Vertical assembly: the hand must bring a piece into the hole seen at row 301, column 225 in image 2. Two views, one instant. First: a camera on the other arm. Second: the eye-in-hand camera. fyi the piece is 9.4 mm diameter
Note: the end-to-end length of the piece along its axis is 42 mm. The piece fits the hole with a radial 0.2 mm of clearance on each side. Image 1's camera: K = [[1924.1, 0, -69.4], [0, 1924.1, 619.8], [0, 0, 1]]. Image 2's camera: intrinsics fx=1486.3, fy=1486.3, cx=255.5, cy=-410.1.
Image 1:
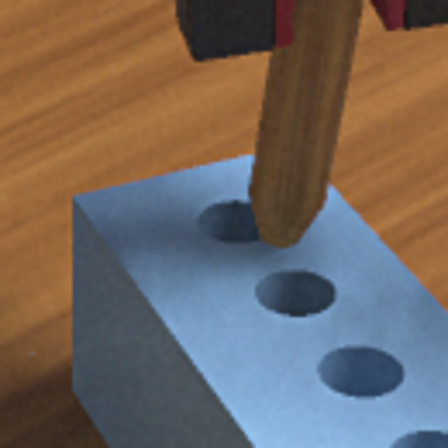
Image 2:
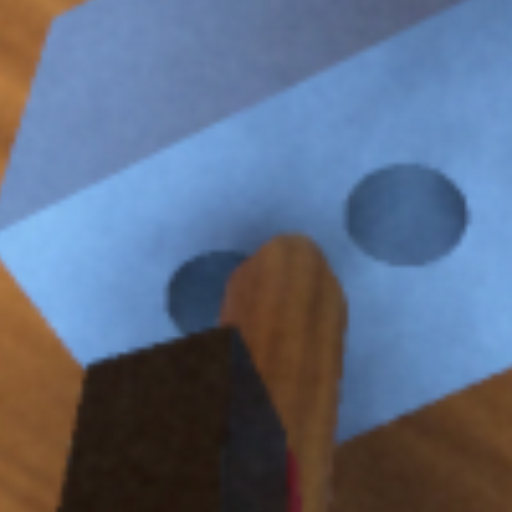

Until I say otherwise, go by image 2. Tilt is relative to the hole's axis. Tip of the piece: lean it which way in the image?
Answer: Left
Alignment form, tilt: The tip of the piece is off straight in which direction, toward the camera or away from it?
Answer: The tip is off straight by 4° away from the camera.
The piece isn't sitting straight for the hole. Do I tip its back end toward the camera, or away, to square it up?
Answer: Away
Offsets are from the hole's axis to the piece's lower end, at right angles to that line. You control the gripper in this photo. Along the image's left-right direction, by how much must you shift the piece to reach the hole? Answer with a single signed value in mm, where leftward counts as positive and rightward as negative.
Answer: +5.3 mm
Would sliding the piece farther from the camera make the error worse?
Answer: No
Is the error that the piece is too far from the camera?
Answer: No
